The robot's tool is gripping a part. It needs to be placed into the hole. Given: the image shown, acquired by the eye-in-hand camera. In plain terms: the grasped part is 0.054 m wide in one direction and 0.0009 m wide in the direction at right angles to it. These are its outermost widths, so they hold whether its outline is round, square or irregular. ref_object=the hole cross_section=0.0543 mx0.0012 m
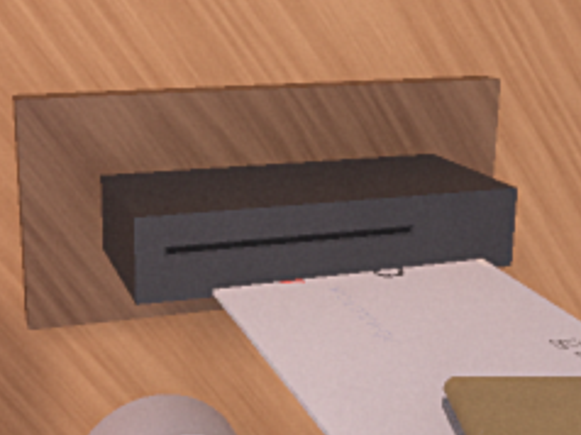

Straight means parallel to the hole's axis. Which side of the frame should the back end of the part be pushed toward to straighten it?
Left

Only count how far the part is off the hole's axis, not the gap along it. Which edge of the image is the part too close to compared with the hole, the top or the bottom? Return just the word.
top

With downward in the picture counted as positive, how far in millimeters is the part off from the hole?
-1 mm

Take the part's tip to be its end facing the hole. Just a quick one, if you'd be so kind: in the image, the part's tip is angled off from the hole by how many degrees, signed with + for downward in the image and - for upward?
-4°

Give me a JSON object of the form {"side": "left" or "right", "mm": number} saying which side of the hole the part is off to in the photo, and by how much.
{"side": "right", "mm": 1}
